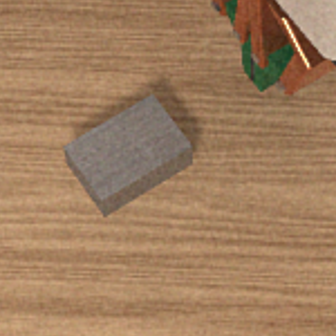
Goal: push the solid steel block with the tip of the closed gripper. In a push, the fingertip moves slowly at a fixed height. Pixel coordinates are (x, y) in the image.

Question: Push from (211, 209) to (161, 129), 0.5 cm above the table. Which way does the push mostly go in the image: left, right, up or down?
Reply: up

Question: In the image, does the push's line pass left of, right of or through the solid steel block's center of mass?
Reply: Right of it

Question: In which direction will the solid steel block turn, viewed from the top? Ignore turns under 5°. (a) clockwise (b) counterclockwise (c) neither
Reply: b
